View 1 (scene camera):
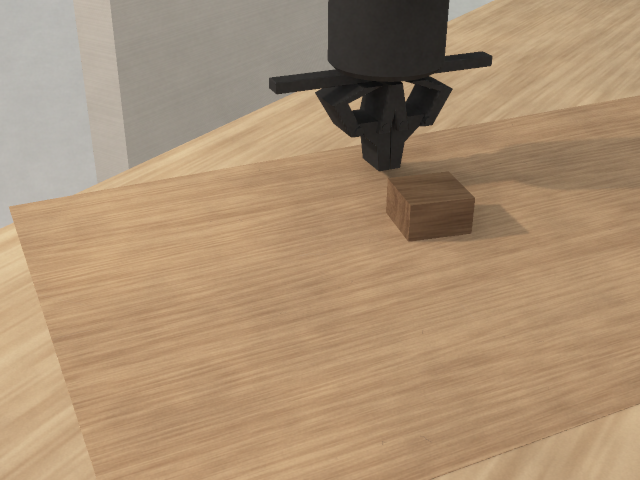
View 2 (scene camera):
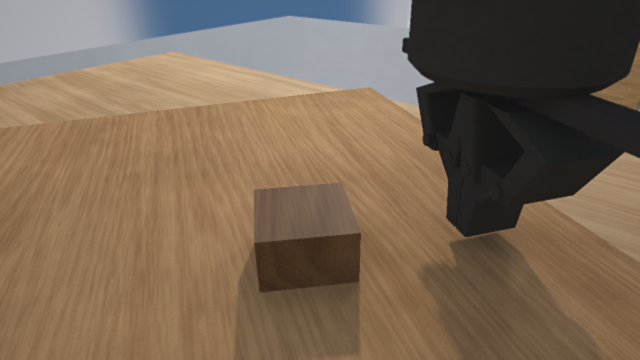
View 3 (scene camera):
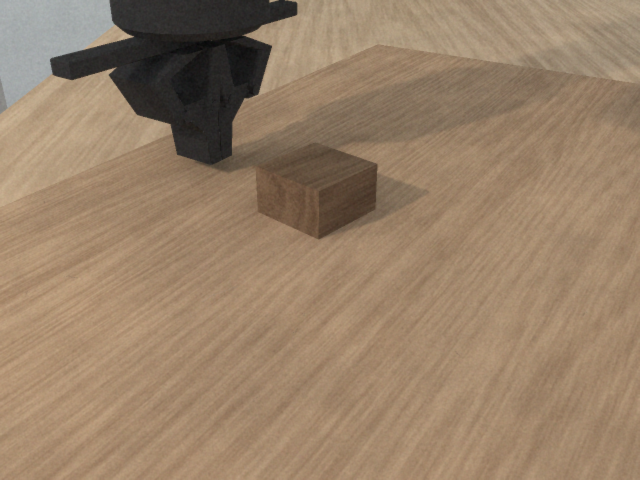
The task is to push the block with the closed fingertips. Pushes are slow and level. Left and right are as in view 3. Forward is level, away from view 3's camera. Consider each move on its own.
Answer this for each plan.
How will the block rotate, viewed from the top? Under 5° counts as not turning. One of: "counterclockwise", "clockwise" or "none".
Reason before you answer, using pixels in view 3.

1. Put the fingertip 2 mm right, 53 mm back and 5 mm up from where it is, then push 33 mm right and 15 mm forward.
Center of mass: (316, 188)
Path: (186, 199) to (283, 181)
Looking along the push, its line passes 8 mm left of the center of mass.
Pushing on the left turns it clockwise.
Answer: clockwise

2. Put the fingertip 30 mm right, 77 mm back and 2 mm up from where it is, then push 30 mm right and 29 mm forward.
Center of mass: (316, 188)
Path: (262, 240) to (351, 201)
Looking along the push, its line passes 14 mm right of the center of mass.
Pushing on the right turns it counterclockwise.
Answer: counterclockwise

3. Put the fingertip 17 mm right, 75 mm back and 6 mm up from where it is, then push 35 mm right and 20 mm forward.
Center of mass: (316, 188)
Path: (222, 226) to (329, 199)
Looking along the push, its line passes 14 mm right of the center of mass.
Pushing on the right turns it counterclockwise.
Answer: counterclockwise

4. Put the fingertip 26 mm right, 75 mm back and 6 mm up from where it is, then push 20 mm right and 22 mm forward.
Center of mass: (316, 188)
Path: (248, 225) to (311, 196)
Looking along the push, its line passes 7 mm right of the center of mass.
Pushing on the right turns it counterclockwise.
Answer: counterclockwise

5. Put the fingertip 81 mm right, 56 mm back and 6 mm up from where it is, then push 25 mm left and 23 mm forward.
Center of mass: (316, 188)
Path: (412, 202) to (337, 174)
Looking along the push, its line passes 11 mm right of the center of mass.
Pushing on the right turns it counterclockwise.
Answer: counterclockwise

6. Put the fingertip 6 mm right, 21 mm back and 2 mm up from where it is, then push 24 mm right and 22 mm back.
Center of mass: (316, 188)
Path: (212, 170) to (270, 195)
Looking along the push, its line passes 14 mm right of the center of mass.
Pushing on the right turns it counterclockwise.
Answer: counterclockwise
